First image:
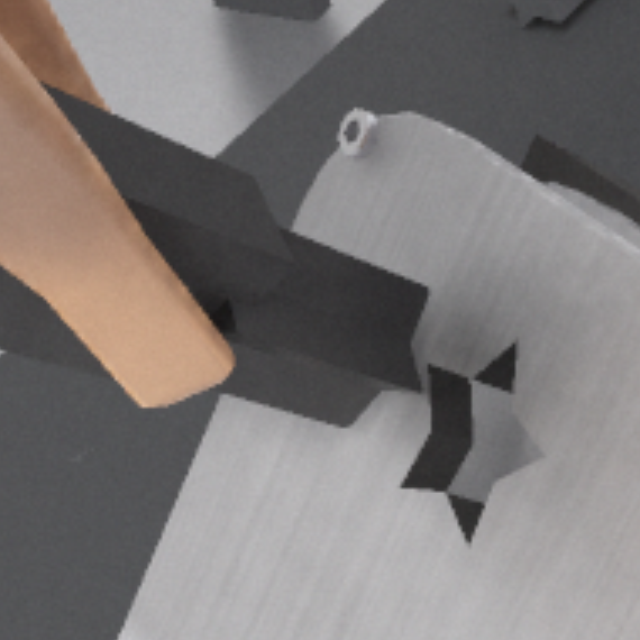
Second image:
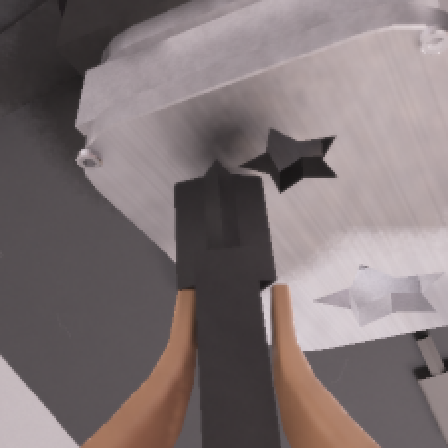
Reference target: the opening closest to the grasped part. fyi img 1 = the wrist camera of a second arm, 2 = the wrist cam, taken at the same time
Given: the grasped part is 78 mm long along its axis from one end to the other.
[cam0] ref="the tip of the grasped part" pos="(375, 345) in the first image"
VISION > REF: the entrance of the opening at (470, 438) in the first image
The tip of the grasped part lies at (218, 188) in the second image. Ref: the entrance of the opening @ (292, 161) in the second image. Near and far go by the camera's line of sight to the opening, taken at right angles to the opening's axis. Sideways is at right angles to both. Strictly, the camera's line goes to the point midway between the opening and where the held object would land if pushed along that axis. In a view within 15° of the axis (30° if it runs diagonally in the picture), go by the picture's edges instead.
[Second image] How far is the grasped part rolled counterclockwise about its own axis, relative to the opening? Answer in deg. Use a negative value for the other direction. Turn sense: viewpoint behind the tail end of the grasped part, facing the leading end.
-25
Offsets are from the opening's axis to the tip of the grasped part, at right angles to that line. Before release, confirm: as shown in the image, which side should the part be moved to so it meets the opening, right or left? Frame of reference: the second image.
Right
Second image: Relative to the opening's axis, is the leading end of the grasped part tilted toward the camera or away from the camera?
away
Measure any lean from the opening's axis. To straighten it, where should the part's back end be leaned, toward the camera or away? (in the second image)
It should be leaned away from the camera.
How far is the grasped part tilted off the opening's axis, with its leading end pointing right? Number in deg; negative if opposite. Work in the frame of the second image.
-5
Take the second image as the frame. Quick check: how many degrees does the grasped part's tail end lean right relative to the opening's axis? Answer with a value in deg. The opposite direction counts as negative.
5
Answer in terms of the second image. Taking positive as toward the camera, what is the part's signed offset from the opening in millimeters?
-4.1 mm
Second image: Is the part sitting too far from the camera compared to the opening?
Yes
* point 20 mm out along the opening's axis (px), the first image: (307, 386)
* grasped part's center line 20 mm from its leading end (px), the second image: (226, 273)
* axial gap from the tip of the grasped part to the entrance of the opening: 3.2 mm
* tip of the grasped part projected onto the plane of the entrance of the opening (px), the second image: (219, 175)
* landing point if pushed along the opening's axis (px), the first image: (399, 354)
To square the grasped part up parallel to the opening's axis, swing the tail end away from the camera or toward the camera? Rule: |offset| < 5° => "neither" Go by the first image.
away
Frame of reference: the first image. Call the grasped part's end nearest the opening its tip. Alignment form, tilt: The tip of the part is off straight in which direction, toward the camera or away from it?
The tip is off straight by 6° away from the camera.
